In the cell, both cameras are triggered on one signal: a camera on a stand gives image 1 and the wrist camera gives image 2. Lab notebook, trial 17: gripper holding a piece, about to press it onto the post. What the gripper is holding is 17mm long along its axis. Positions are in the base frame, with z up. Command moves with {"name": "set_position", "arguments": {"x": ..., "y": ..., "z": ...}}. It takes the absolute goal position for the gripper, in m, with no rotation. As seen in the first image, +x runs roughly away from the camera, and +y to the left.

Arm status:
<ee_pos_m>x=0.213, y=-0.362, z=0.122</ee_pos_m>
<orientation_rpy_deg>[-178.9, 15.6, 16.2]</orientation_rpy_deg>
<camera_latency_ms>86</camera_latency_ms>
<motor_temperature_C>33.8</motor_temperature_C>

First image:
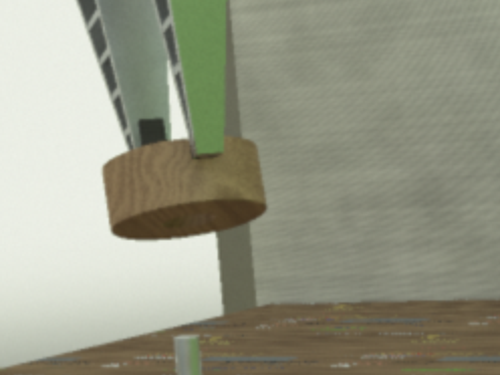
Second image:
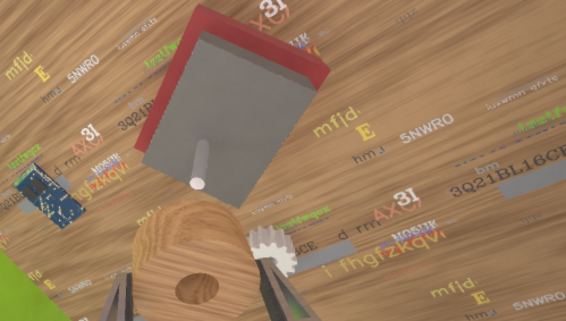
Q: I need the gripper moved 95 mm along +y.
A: {"name": "set_position", "arguments": {"x": 0.213, "y": -0.267, "z": 0.122}}
